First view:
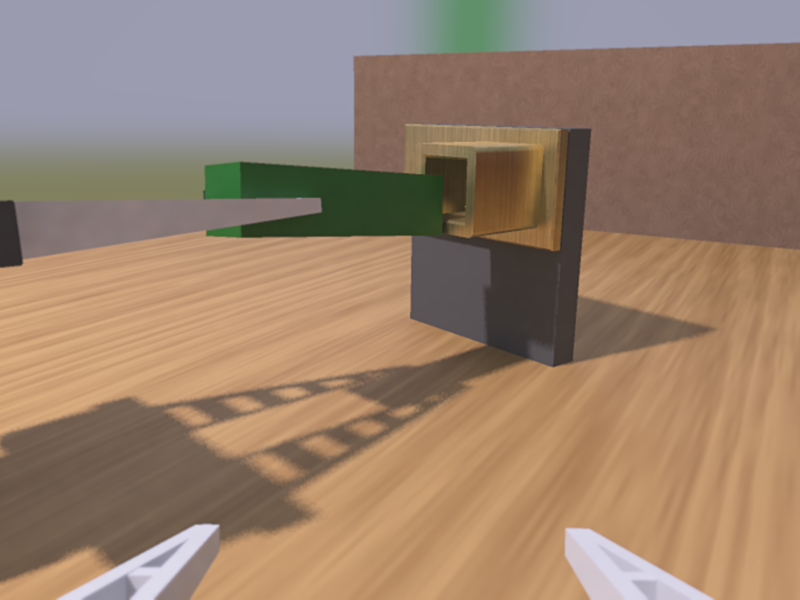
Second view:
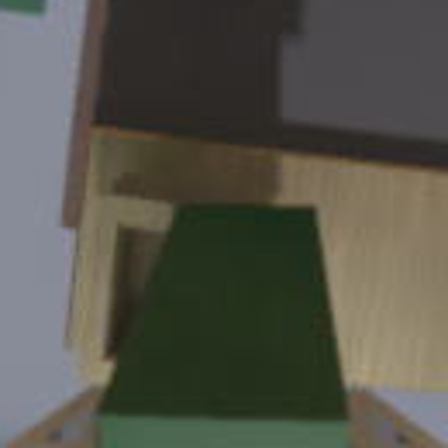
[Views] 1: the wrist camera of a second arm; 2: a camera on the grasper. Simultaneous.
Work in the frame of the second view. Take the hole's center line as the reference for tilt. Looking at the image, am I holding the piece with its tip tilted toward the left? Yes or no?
No
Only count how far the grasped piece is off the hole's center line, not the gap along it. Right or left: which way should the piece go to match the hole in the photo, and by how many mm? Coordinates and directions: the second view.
Left, 11 mm
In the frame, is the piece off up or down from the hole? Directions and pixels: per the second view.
up
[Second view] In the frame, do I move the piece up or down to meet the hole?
down
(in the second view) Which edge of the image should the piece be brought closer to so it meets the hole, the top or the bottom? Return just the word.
bottom
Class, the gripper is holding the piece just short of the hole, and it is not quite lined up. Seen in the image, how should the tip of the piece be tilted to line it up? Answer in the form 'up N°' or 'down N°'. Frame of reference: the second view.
down 5°
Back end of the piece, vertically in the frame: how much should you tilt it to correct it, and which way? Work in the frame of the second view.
5°, up
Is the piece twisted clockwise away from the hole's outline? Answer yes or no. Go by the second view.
No
